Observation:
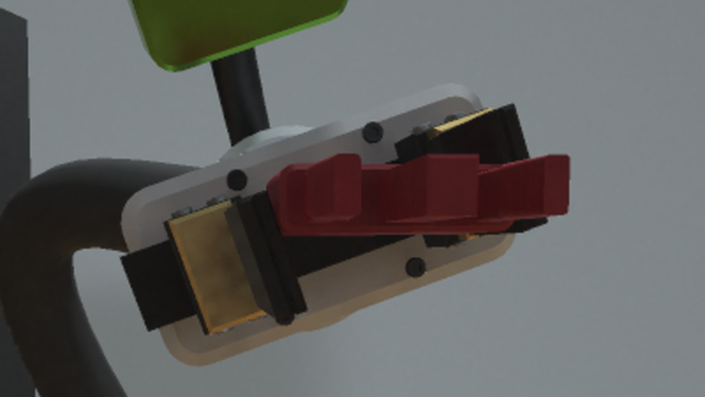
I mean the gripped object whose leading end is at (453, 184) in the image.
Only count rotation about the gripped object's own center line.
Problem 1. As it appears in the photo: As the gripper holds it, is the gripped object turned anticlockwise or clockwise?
clockwise

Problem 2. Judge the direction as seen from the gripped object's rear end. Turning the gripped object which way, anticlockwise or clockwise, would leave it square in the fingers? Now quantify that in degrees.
clockwise, 19°

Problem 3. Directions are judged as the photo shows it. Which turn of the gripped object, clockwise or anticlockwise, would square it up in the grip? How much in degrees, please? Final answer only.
anticlockwise, 19°

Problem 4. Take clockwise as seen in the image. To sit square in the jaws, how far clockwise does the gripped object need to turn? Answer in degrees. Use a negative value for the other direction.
-19
